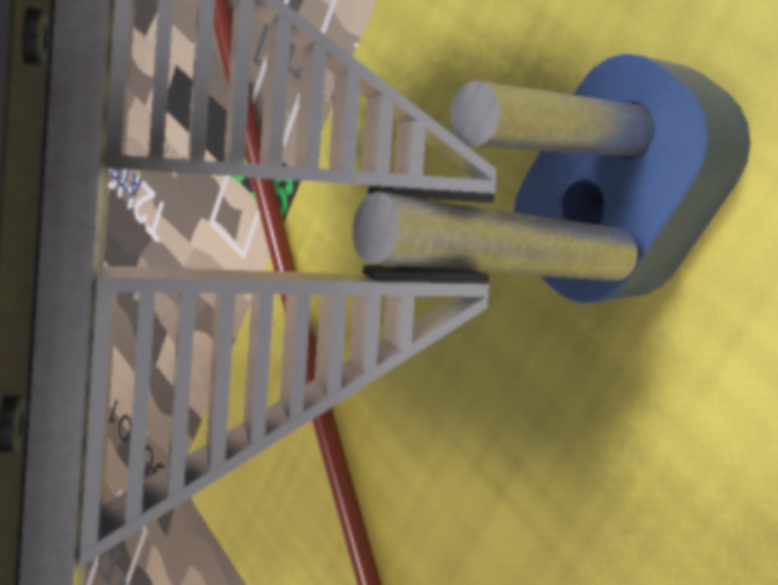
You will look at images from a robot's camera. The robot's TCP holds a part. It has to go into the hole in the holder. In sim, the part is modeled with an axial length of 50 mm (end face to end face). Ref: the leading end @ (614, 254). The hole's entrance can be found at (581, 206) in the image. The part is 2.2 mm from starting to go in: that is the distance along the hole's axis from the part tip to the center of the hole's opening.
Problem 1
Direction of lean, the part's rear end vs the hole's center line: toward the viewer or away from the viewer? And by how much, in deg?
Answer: away, 1°
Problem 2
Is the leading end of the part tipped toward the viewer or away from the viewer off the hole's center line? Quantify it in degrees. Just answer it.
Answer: toward, 1°
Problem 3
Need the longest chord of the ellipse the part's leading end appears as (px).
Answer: 52 px
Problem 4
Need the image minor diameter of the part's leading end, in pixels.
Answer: 43 px
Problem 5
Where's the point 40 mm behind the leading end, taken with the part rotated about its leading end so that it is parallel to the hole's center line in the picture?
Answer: (440, 270)
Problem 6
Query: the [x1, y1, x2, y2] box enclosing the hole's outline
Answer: [559, 179, 603, 232]
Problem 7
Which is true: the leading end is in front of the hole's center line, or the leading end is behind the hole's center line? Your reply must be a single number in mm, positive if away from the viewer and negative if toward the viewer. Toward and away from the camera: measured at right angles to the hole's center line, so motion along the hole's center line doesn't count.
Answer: -7.5
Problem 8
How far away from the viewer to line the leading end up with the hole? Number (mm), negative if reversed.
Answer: 7.5
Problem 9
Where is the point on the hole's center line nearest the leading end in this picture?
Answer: (573, 206)
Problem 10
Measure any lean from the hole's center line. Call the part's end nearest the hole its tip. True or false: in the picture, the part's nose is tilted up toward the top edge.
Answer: False
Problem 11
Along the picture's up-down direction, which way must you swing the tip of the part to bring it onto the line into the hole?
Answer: Upward
